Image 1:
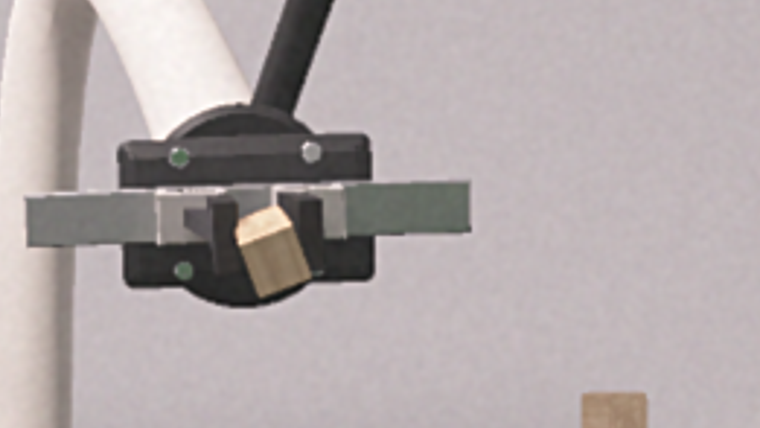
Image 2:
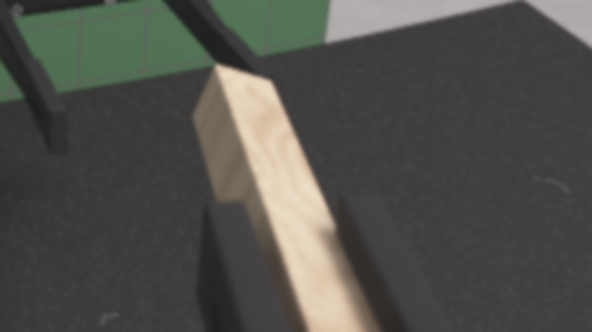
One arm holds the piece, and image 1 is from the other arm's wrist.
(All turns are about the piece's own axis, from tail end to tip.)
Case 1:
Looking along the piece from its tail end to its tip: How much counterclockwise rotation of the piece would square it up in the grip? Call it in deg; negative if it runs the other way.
+19
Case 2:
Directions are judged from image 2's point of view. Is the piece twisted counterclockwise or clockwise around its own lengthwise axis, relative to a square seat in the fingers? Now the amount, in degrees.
Clockwise, 19°
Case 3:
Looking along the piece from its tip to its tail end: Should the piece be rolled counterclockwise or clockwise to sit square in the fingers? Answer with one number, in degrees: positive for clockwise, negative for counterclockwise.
+19
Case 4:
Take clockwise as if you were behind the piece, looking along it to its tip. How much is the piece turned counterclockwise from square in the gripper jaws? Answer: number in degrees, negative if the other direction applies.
-19
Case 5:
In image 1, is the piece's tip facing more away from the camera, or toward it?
Toward
